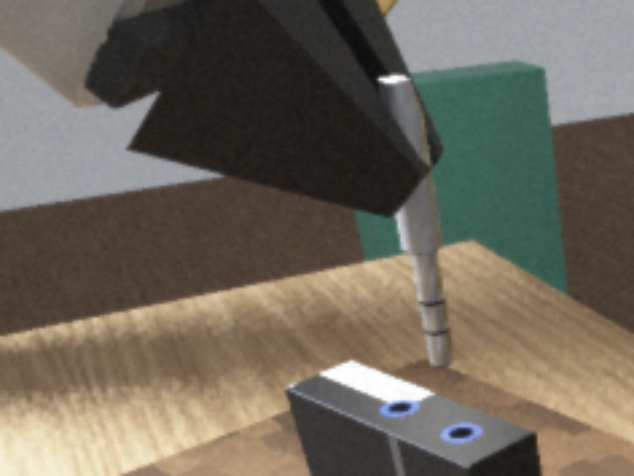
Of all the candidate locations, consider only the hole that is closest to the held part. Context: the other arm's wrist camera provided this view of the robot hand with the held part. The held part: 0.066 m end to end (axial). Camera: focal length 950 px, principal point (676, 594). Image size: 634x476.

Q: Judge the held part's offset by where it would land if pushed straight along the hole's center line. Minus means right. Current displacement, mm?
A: 1.4 mm

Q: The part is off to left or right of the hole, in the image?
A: Left

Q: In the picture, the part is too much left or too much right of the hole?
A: Too much left

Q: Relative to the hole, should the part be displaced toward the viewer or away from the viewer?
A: Toward the viewer
